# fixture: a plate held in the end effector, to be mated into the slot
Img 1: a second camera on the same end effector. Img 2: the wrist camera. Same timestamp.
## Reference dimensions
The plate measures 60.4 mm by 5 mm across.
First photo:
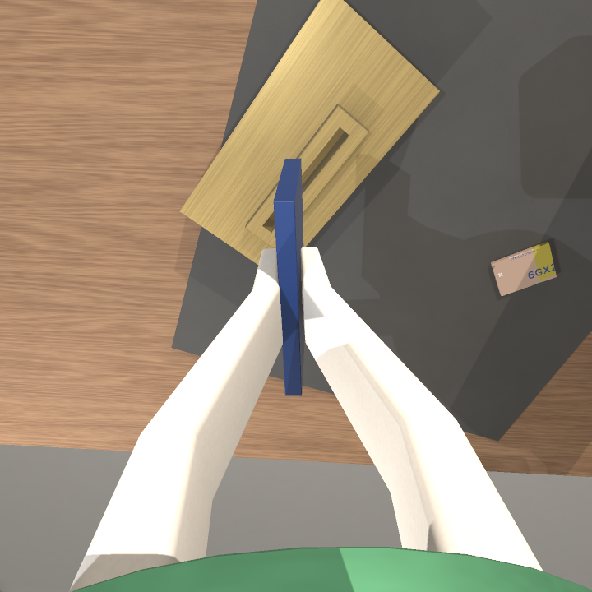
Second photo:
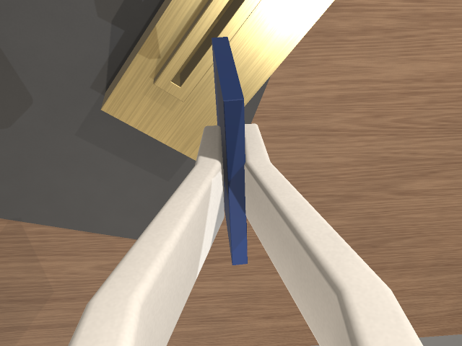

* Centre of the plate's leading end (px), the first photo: (296, 248)
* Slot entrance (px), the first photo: (303, 183)
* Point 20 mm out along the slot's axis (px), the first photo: (302, 197)
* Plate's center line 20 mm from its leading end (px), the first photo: (293, 275)
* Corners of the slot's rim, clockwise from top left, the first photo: (339, 127), (349, 135), (271, 232), (262, 226)
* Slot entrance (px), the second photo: (210, 37)
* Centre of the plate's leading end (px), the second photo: (224, 120)
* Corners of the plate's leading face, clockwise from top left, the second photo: (211, 37), (227, 36), (234, 185), (221, 186)
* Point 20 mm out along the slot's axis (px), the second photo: (212, 53)
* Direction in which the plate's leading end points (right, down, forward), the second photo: [-0.11, -0.62, 0.78]
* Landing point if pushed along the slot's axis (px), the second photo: (211, 39)
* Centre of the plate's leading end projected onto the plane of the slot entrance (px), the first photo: (302, 181)
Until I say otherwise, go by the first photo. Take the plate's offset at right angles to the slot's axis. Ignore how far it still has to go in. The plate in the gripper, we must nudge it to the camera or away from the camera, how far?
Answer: Away from the camera, 1 mm.
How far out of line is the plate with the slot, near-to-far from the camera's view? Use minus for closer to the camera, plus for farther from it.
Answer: -1 mm
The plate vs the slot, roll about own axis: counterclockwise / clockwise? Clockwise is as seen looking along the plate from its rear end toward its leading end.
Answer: Counterclockwise
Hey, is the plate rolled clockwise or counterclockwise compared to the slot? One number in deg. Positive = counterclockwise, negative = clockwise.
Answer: 39
